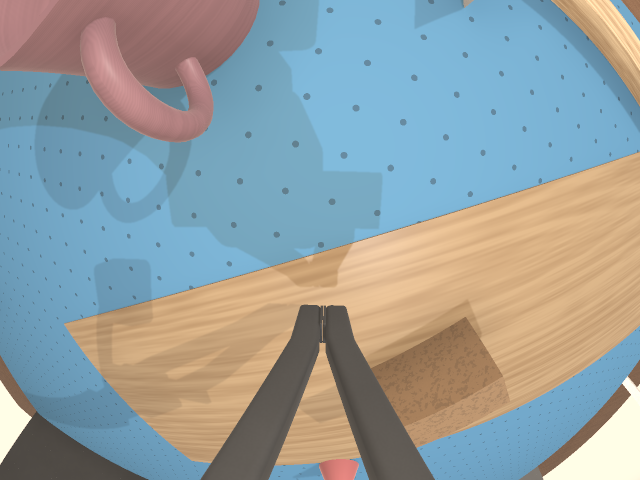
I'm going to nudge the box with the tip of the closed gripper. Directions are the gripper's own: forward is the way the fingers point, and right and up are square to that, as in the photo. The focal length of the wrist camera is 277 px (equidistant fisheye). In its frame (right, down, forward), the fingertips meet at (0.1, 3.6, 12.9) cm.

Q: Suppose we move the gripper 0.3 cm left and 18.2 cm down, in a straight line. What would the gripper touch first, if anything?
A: Nothing

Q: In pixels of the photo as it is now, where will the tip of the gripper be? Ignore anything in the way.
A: (316, 464)

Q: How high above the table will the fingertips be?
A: 2.4 cm
